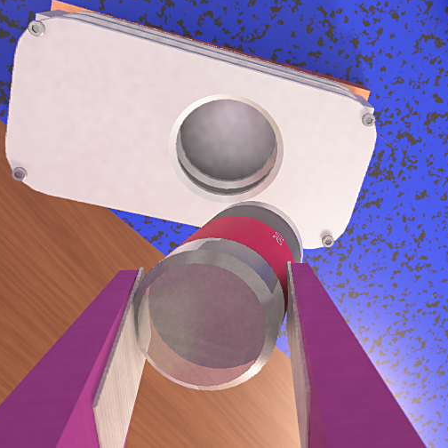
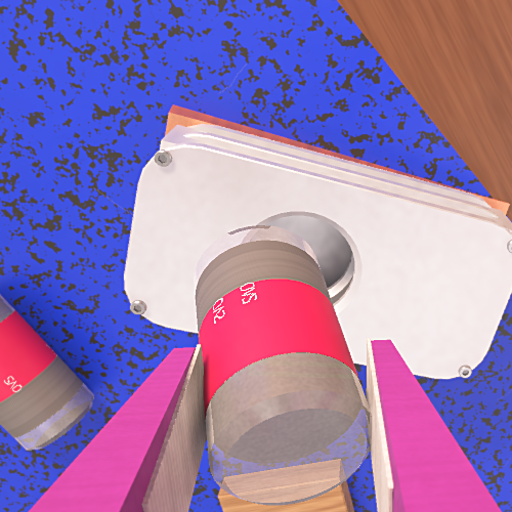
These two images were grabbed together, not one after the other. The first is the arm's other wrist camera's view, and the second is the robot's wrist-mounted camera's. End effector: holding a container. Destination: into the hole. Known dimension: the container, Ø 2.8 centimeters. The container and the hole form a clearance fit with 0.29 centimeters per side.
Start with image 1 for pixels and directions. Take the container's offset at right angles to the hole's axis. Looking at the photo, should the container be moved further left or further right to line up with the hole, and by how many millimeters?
Further left, 9 mm
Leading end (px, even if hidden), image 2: (257, 272)
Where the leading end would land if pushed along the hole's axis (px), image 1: (252, 197)
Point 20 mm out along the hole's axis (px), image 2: (297, 300)
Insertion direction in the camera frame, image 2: [-0.13, -0.40, 0.91]

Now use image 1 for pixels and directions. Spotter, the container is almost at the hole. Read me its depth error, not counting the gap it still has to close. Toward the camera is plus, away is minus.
-17 mm

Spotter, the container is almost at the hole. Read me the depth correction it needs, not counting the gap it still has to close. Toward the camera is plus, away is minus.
+17 mm
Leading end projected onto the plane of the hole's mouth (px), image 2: (268, 217)
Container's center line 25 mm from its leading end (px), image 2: (272, 343)
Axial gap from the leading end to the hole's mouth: 39 mm
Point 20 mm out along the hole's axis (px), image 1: (225, 170)
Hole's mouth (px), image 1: (226, 150)
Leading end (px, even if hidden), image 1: (254, 248)

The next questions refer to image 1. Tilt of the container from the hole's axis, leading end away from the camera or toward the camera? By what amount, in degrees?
Away, 11.3 degrees

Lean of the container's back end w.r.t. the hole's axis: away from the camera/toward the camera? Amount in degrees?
Toward, 11.3 degrees
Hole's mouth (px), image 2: (299, 270)
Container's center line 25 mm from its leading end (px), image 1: (235, 276)
